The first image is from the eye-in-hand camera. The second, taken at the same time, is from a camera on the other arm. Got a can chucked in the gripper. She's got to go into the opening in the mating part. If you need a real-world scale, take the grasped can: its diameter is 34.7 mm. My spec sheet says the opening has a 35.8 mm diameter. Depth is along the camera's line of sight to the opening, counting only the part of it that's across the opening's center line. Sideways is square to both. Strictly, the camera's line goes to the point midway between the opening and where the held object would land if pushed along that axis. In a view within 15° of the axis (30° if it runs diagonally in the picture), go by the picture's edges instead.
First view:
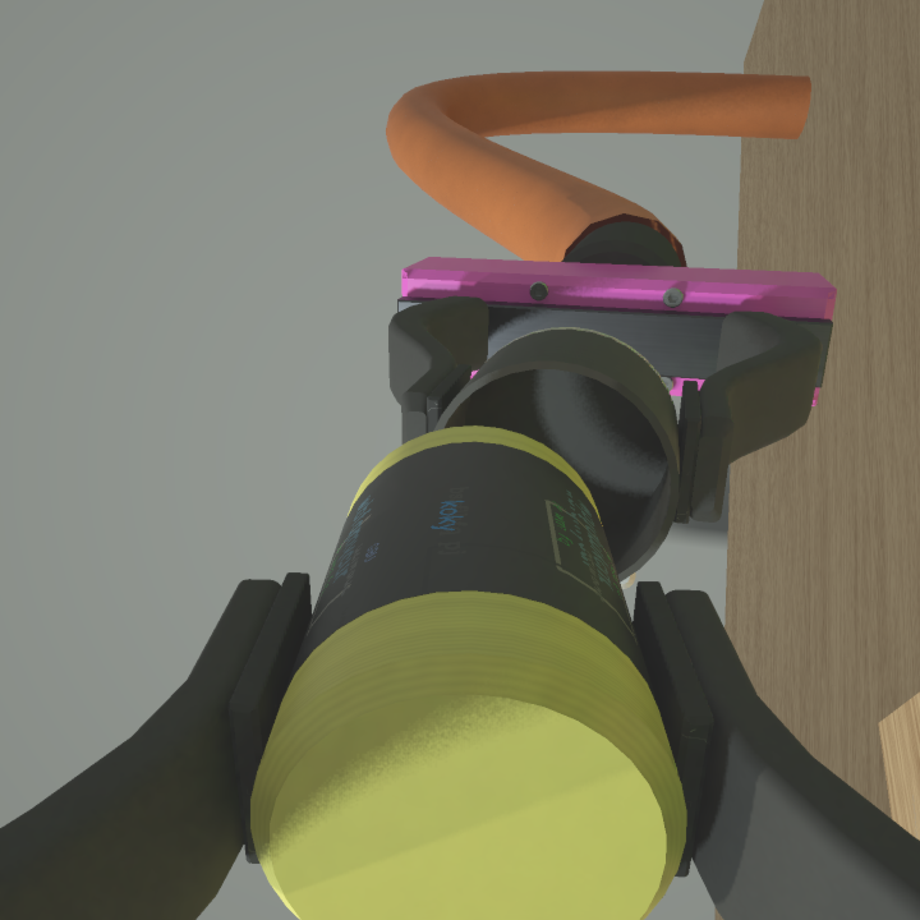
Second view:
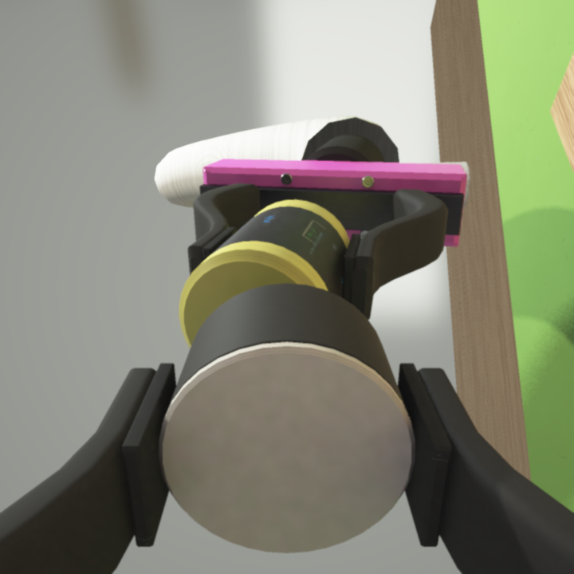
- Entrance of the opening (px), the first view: (547, 485)
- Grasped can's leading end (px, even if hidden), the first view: (473, 539)
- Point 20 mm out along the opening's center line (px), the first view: (525, 545)
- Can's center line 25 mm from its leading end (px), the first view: (471, 646)
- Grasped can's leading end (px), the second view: (249, 328)
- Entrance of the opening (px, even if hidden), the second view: (287, 375)
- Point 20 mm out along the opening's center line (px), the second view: (287, 329)
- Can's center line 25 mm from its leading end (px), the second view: (276, 285)
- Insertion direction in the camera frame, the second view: [0.00, 0.37, -0.93]
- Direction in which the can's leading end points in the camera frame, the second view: [-0.22, 0.37, -0.90]
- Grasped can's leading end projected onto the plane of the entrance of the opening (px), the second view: (244, 361)
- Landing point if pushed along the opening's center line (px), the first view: (494, 497)

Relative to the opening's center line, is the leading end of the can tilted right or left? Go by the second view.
Left

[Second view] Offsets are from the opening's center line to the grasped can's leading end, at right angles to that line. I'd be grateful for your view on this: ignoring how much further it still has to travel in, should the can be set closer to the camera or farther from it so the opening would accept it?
farther

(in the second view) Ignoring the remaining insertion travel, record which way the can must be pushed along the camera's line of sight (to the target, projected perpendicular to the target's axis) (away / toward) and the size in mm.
Away, 2 mm

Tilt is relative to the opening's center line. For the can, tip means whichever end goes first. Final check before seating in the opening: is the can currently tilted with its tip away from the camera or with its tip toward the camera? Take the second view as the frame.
It is tilted with its tip 2° away from the camera.

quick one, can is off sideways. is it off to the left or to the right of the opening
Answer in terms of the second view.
to the left
